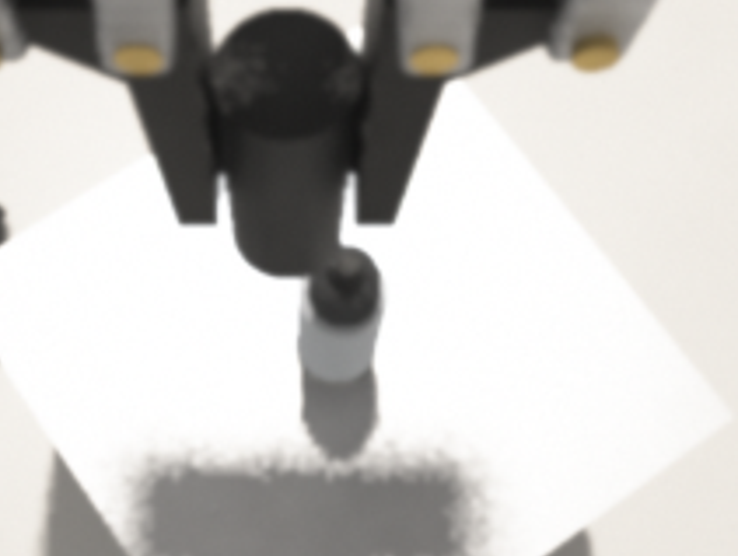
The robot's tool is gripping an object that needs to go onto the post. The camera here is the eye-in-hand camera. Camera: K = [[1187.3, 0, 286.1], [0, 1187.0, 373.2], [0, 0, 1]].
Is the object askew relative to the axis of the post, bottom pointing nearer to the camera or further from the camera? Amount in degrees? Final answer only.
0 degrees

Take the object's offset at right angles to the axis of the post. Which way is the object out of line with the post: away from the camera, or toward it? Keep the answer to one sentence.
It is out of line toward the camera.

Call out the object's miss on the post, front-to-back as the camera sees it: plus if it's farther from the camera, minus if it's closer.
-5 mm

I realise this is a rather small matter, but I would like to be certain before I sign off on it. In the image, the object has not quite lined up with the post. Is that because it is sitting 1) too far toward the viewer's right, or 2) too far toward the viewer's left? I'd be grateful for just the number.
2

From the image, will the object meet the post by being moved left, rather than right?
No

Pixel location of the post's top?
(348, 263)

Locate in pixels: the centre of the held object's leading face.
(286, 228)

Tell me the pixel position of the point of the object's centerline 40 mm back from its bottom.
(286, 101)

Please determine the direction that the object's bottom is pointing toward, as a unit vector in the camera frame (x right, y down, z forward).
[0.00, 0.27, 0.96]

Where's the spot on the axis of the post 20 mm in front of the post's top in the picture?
(355, 218)

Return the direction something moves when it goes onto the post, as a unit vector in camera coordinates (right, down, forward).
[0.00, 0.27, 0.96]

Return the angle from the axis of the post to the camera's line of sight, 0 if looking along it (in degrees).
21 degrees

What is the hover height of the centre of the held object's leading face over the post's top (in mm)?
24 mm

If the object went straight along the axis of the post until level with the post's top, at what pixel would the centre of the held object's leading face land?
(285, 282)

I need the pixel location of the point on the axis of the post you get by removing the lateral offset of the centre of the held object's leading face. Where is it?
(356, 207)
